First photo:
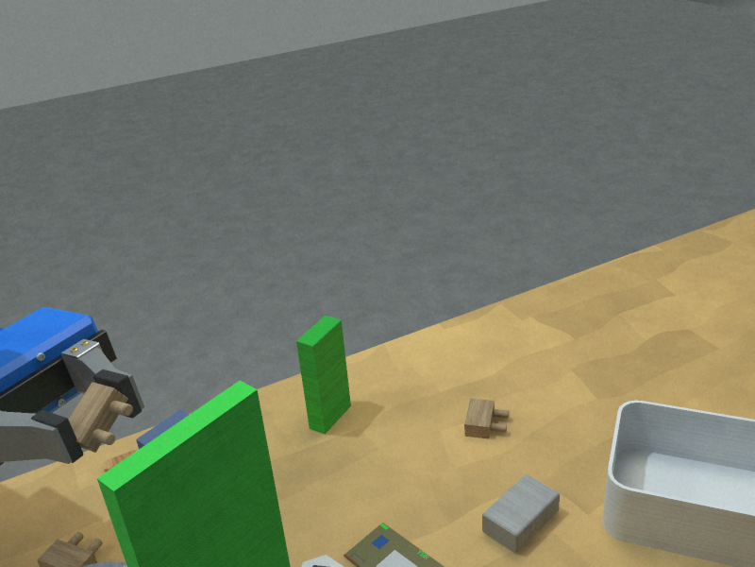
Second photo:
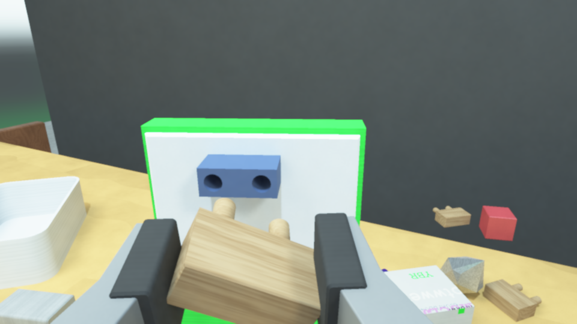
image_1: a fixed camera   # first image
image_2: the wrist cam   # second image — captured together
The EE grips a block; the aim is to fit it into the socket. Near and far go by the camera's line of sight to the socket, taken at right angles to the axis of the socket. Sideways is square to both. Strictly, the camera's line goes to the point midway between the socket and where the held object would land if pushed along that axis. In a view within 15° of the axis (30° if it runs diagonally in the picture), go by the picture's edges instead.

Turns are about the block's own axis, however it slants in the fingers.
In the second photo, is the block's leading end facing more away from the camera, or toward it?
away
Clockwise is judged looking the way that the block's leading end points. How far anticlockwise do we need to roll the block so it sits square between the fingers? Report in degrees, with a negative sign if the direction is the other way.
+28
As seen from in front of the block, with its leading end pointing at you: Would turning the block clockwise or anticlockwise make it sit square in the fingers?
clockwise
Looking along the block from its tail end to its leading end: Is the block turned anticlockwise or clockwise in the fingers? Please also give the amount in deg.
clockwise, 28°
